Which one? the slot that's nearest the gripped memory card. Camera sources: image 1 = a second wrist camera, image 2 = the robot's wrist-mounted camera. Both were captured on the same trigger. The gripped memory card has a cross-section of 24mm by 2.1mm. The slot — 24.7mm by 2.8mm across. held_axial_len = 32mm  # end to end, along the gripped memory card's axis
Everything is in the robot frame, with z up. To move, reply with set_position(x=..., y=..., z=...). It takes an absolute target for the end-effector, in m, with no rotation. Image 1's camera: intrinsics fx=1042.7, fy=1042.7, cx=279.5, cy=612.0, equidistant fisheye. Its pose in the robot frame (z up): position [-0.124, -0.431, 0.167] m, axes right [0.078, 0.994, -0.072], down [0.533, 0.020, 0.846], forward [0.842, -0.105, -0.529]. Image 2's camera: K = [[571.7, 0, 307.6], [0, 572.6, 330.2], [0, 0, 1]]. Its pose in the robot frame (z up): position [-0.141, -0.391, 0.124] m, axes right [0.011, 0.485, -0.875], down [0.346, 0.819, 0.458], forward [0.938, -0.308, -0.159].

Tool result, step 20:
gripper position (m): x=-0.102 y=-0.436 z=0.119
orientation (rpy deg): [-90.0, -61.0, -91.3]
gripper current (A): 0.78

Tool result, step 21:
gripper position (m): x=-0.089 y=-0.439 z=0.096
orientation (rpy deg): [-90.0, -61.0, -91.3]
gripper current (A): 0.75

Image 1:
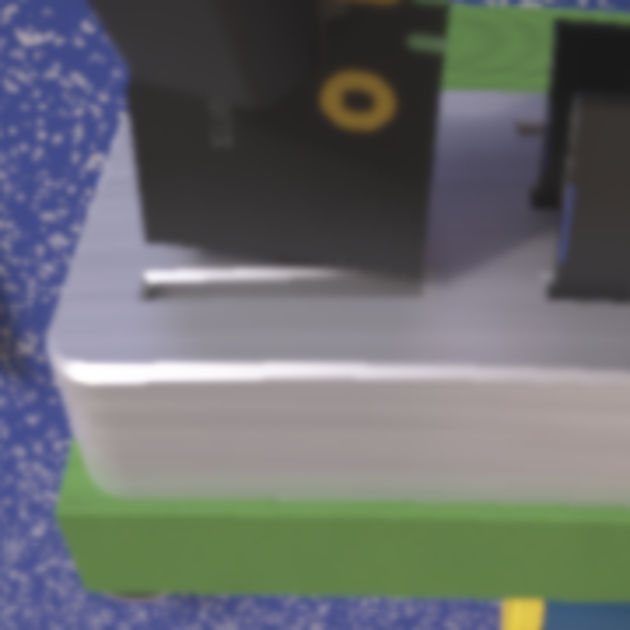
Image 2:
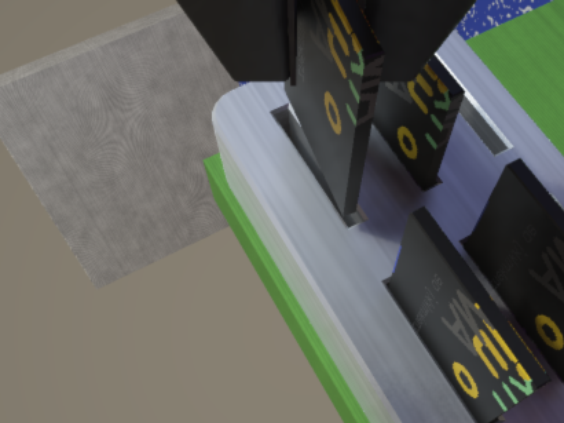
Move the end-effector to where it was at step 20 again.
set_position(x=-0.102, y=-0.436, z=0.119)

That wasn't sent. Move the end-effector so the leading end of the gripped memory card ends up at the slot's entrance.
set_position(x=-0.086, y=-0.439, z=0.096)

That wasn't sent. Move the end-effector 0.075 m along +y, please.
set_position(x=-0.089, y=-0.364, z=0.096)
